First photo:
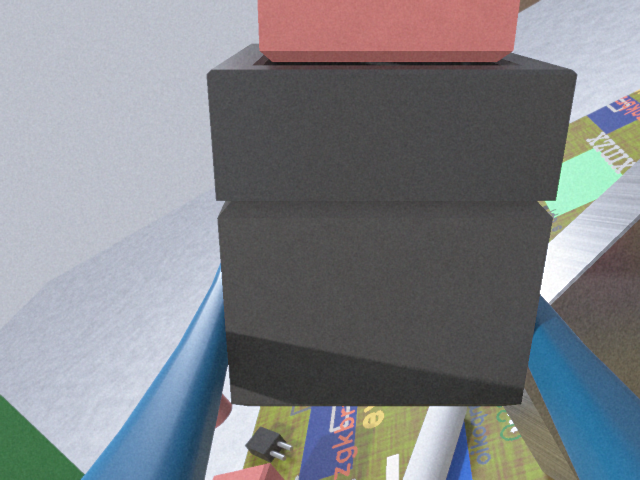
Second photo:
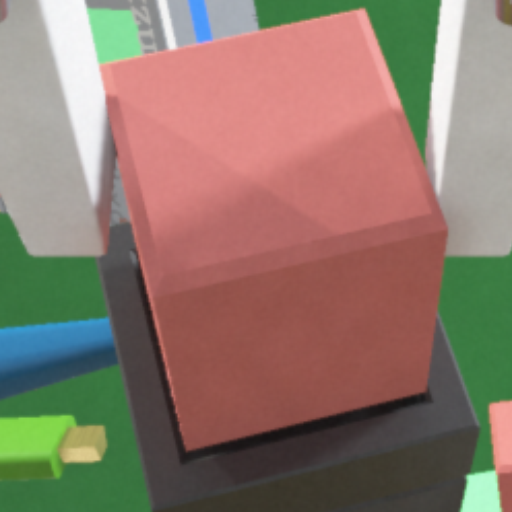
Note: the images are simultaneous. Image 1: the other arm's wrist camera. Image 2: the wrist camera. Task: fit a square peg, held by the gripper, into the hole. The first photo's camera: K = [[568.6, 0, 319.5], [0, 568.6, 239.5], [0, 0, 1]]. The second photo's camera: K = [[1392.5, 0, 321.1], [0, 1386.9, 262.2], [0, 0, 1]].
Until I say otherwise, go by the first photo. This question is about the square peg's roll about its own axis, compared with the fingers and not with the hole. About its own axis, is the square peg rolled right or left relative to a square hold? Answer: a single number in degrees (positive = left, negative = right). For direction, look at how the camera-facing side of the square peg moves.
-15.3
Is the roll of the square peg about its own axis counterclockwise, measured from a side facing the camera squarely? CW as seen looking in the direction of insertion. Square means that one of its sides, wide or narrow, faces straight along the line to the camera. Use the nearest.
Yes
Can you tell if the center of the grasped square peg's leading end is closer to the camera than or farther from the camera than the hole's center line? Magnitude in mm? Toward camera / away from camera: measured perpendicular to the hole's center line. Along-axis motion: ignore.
Farther, 0.1 mm
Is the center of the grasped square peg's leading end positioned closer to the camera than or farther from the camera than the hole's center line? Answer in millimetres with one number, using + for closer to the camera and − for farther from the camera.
-0.1
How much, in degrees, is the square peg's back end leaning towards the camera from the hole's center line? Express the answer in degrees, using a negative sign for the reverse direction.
0.2
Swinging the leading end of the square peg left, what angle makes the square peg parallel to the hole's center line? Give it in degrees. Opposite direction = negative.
0.0
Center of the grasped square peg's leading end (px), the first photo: [374, 52]
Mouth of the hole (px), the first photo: [375, 53]
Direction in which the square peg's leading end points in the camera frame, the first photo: [0.00, 0.92, 0.39]
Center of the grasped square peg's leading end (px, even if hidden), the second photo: [277, 321]
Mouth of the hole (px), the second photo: [276, 323]
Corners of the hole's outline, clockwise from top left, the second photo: [135, 252], [358, 201], [427, 399], [184, 459]
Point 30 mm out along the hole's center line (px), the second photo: [267, 165]
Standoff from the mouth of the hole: 0.2 mm
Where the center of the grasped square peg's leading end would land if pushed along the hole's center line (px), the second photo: [277, 322]
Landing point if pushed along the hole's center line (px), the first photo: [374, 53]
